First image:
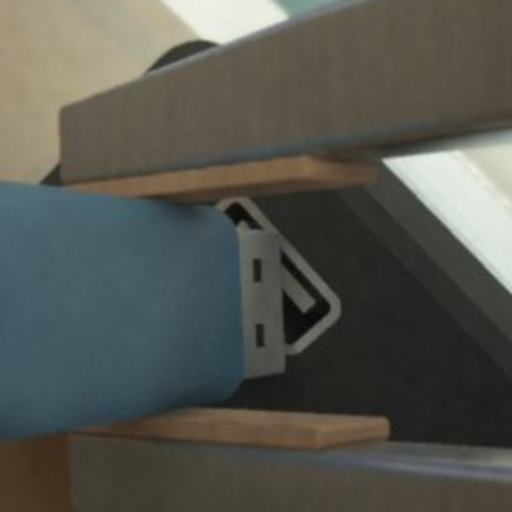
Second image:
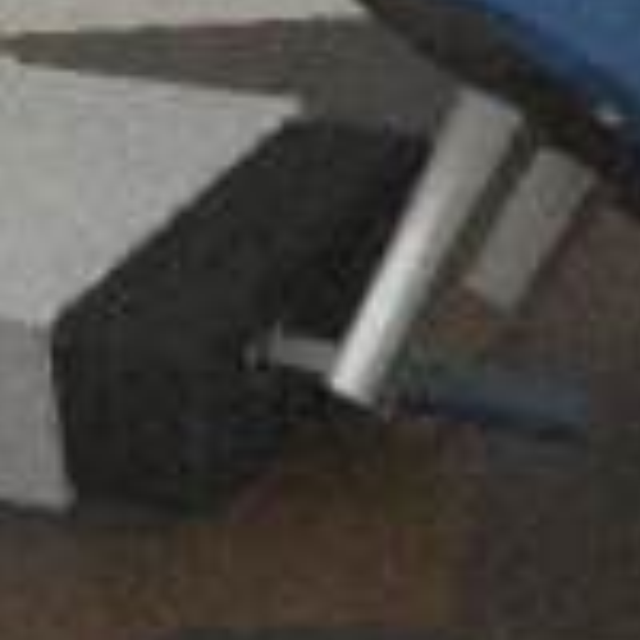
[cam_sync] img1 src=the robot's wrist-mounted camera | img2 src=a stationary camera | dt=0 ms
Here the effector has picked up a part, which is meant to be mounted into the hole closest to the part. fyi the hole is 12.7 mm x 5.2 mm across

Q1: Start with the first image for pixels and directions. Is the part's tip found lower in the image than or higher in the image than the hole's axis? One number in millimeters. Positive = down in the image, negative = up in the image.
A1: 2.6
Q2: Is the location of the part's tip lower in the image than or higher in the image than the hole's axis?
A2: lower
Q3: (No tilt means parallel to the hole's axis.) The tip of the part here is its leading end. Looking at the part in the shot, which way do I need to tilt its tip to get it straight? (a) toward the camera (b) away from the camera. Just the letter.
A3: b
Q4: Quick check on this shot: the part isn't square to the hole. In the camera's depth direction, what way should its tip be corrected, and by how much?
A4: Away from the camera, 2.2°
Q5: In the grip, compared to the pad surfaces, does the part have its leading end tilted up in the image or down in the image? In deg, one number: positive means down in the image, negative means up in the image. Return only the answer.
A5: 0.0
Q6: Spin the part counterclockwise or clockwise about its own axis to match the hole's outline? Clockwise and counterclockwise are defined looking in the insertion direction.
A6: counterclockwise
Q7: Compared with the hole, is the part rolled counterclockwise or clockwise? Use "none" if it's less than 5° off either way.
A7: clockwise
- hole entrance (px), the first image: (262, 272)
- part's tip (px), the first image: (257, 302)
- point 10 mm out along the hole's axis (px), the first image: (221, 271)
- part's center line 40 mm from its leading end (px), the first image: (15, 309)
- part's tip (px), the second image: (285, 356)
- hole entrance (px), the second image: (271, 349)
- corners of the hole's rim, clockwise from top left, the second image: (249, 353), (290, 314), (293, 346), (252, 385)
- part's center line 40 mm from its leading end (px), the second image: (534, 407)
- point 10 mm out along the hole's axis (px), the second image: (332, 359)
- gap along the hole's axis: 1.1 mm
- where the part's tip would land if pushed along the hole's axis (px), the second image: (278, 354)
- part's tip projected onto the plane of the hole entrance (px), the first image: (261, 302)
